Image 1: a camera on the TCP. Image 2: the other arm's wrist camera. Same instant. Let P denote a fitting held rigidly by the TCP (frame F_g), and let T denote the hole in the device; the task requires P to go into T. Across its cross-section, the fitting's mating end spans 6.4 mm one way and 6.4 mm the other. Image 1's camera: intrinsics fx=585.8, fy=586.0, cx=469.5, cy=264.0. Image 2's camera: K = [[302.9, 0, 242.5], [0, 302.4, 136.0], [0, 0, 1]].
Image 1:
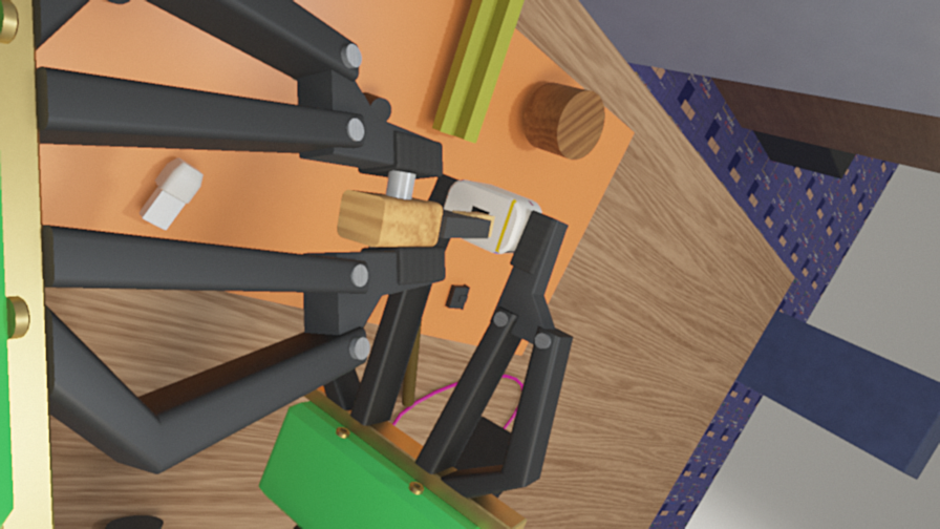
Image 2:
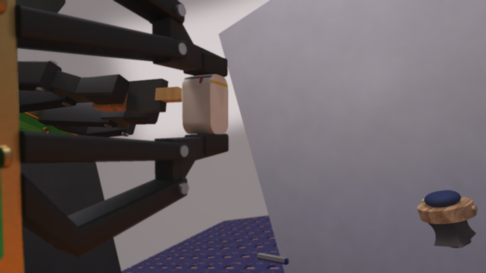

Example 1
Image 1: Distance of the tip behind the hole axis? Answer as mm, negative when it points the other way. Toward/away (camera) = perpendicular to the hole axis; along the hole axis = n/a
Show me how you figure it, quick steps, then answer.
Image 1: tip at [485, 224], hole at [478, 218]
Image 2: tip at [183, 94], hole at [190, 105]
Let g be the gap along the axis, d the offset away from image 1's camera, and s the offset downward in image 1
s ≈ 1.7 mm
In image 1 it looks -2.5 mm out along the axis: 0.51 g + 0.86 d - 0.01 s = -2.5
In image 2 it looks 3.3 mm out along the axis: 0.84 g + 0.21 d + 0.51 s = 3.3
Solving: g = 4.2 mm, d = -5.4 mm
Answer: -5.4
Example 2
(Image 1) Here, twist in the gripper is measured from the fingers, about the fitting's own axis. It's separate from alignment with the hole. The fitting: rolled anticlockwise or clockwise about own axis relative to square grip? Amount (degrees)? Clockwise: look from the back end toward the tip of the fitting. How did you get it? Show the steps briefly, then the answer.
Across its tip, its midline runs from [484, 233] to [487, 216]
Square in the fingers, that would run from [486, 233] to [485, 216]
So it's rolled about 14° clockwise
Answer: 14° clockwise
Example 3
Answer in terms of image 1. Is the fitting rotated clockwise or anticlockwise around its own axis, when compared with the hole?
anticlockwise
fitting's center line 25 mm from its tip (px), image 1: [439, 222]
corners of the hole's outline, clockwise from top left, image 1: [472, 205], [489, 212], [483, 232], [466, 225]
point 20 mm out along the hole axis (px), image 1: [442, 216]
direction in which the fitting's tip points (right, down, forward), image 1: [0.52, -0.03, 0.85]
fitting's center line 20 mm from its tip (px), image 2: [151, 96]
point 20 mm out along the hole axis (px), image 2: [158, 106]
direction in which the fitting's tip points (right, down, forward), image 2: [0.92, 0.01, -0.40]
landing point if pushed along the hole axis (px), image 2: [190, 93]
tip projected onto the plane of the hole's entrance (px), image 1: [492, 225]
